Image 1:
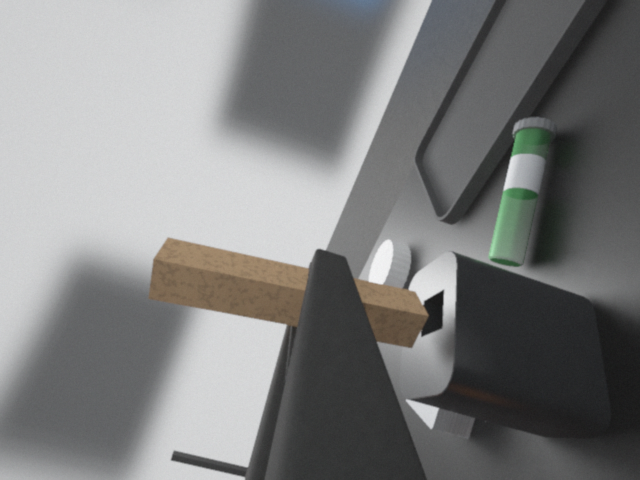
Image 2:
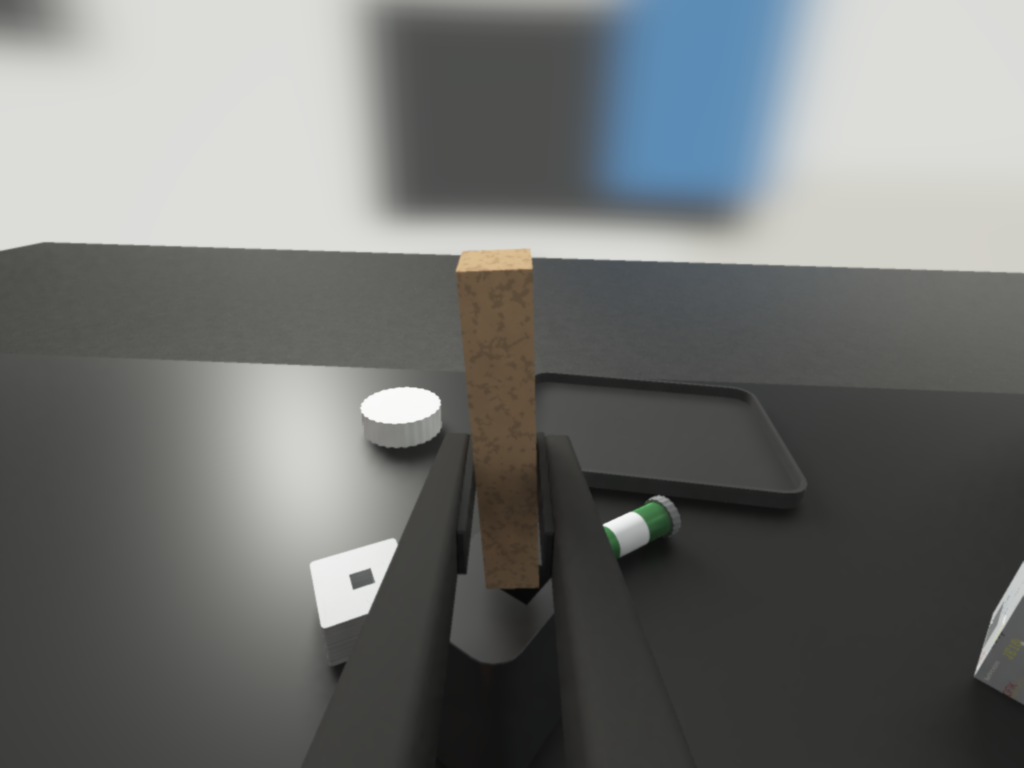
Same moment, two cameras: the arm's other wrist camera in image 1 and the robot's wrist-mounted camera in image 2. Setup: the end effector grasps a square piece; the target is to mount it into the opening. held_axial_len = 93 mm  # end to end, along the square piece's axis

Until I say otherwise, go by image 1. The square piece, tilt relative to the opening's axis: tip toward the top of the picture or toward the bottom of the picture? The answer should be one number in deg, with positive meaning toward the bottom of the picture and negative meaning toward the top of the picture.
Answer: -5
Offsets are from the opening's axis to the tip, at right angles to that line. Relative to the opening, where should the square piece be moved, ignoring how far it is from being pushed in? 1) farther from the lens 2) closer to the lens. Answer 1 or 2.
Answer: 1
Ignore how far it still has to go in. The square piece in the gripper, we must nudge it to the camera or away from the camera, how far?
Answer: Away from the camera, 2 mm.
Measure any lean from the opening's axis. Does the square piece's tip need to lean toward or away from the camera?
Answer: It needs to lean toward the camera.
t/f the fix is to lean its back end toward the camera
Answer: false
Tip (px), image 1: [413, 319]
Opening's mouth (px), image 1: [432, 313]
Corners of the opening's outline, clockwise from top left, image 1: [423, 300], [444, 288], [442, 328], [420, 337]
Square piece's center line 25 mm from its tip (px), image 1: [351, 306]
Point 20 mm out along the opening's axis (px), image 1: [384, 298]
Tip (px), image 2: [512, 567]
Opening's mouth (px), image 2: [520, 576]
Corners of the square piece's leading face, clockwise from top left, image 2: [488, 548], [536, 546], [539, 587], [485, 588]
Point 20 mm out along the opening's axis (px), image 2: [522, 526]
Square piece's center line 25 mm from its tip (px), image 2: [508, 503]
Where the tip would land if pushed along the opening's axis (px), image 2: [511, 585]
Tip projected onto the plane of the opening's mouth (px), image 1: [431, 324]
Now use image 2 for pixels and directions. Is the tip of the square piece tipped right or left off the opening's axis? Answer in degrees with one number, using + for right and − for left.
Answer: 3
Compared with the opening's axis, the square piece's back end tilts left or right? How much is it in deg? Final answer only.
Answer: 3° left
